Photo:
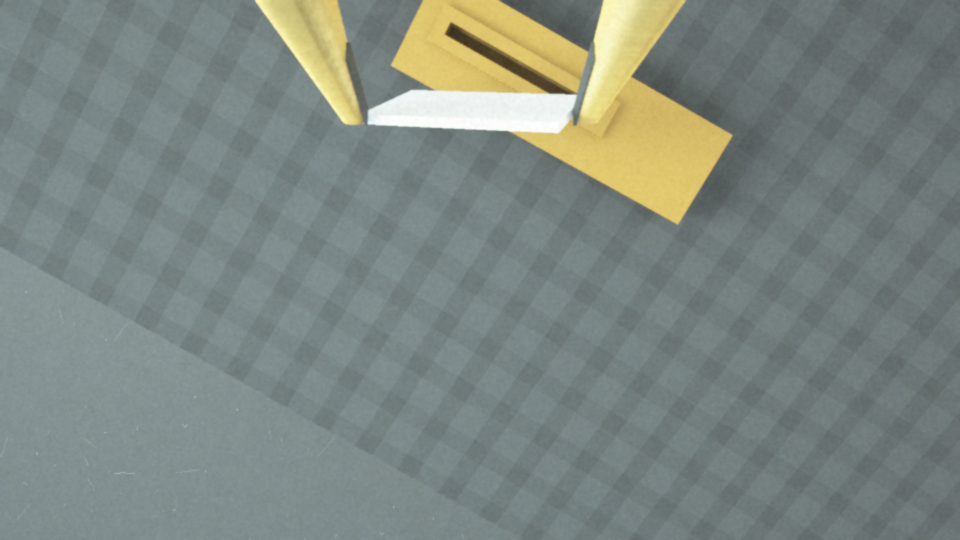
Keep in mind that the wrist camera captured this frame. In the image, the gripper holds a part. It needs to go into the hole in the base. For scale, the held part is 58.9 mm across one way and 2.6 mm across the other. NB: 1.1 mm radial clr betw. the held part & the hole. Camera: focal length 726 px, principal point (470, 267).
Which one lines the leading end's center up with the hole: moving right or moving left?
Right

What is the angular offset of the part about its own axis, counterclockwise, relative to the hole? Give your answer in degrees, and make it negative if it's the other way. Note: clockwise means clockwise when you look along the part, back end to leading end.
28

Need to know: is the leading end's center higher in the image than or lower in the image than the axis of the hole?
Lower

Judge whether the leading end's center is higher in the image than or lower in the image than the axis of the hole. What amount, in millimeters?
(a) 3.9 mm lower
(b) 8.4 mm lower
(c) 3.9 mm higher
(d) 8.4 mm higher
b

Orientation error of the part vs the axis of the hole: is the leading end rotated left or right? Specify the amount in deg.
Right, 18 degrees

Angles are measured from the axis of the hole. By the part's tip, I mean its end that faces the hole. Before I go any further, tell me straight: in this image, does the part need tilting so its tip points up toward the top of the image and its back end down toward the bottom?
No

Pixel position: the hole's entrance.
(524, 71)

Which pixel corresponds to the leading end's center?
(495, 96)

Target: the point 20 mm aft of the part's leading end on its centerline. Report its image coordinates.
(477, 108)

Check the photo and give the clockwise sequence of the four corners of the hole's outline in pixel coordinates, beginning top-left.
(450, 21), (603, 108), (596, 120), (444, 34)

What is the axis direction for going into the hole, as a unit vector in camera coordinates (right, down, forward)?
[0.00, -0.23, 0.97]

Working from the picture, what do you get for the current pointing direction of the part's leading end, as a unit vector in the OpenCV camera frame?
[0.31, -0.39, 0.87]

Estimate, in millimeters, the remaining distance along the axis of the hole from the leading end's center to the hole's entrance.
Unclear from nearly end-on: roughly 10 to 38 mm. A side view would settle it.

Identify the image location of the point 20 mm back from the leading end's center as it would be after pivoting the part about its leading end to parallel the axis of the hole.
(497, 96)

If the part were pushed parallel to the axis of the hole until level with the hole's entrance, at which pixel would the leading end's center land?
(494, 96)

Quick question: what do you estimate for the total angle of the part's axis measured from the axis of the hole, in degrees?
21 degrees
